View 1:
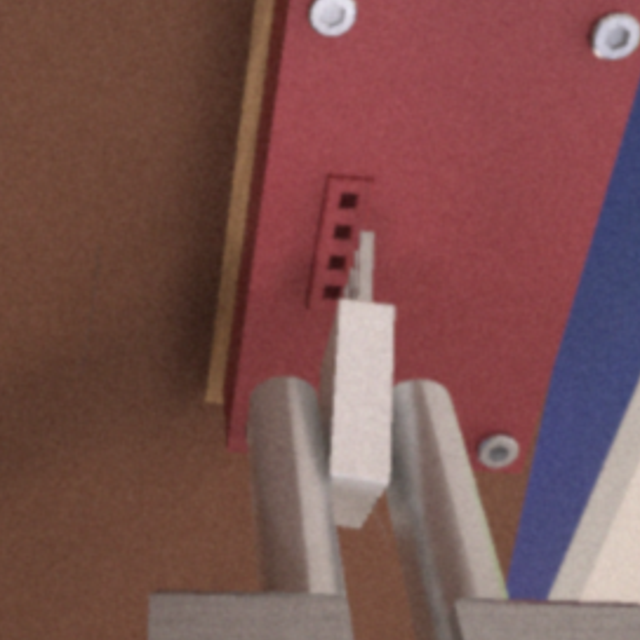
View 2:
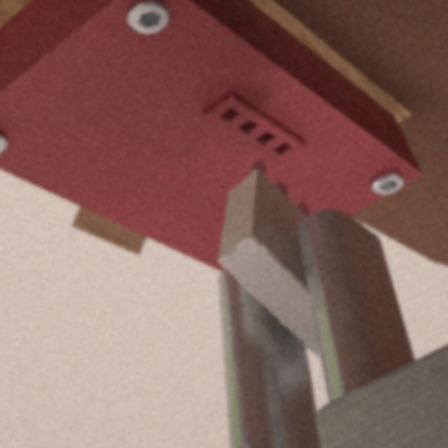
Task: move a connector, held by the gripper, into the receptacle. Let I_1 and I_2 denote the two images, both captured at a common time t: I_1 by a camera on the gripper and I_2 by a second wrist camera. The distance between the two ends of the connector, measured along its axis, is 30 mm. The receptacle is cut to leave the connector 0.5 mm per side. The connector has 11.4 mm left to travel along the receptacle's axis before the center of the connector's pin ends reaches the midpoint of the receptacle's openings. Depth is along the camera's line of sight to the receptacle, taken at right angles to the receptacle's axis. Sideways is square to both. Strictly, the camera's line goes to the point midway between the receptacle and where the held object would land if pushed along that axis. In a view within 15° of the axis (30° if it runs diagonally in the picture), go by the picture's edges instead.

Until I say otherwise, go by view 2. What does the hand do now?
Swing the connector's back end 8° right and 32° to the far side, pivoting on its tip. Turn it 4° clockwise, as seen from its back end. Move the connector 2.3 mm left and 4.0 mm to the near side. Then slide it straight in.
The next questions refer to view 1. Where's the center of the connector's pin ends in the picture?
(358, 262)
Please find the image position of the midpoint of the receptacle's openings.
(340, 248)
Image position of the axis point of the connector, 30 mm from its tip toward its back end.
(346, 499)
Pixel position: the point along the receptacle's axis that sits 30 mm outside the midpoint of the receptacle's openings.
(382, 382)
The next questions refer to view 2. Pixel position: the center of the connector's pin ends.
(291, 196)
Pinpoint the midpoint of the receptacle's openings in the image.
(257, 133)
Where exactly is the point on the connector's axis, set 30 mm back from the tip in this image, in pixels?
(292, 302)
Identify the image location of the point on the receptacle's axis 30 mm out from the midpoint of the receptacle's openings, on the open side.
(306, 291)
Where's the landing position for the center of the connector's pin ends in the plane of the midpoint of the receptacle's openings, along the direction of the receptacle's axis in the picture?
(274, 142)
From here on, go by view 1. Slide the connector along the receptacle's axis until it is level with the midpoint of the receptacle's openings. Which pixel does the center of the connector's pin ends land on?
(343, 220)
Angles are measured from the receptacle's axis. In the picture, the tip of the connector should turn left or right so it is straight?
left
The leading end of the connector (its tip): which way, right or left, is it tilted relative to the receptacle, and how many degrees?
Right, 19°
